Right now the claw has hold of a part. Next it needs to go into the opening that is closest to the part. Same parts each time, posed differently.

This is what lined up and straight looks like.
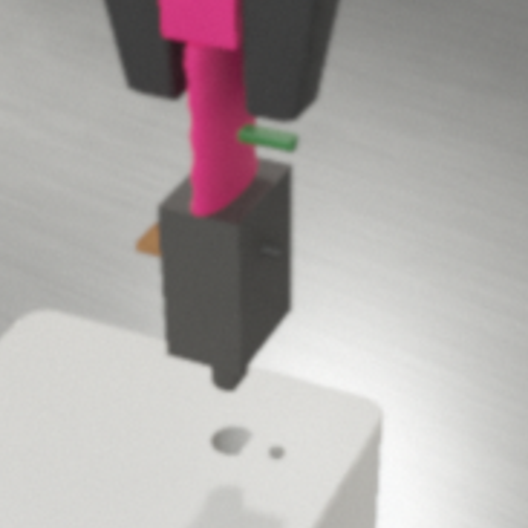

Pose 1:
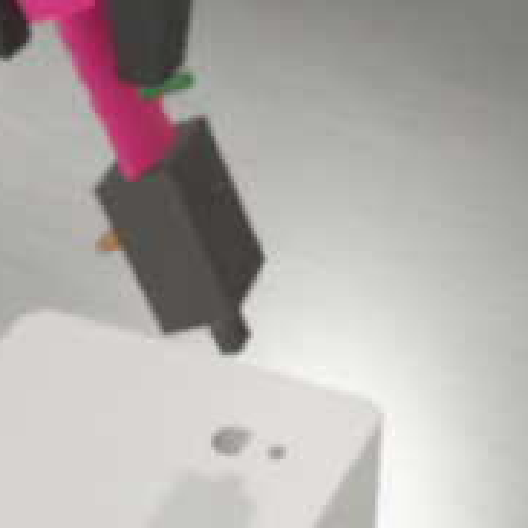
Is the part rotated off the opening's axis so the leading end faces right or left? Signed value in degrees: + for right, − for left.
20

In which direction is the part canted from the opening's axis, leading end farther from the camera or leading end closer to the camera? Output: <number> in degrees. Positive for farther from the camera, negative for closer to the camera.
-8

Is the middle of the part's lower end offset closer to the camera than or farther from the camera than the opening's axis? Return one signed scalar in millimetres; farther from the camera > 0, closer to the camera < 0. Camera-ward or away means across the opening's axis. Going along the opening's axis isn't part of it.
4

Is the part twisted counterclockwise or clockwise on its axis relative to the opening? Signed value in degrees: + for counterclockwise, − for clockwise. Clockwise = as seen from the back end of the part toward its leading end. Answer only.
10

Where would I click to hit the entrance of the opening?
(233, 440)

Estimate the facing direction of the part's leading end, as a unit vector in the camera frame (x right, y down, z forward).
[0.38, 0.80, 0.46]
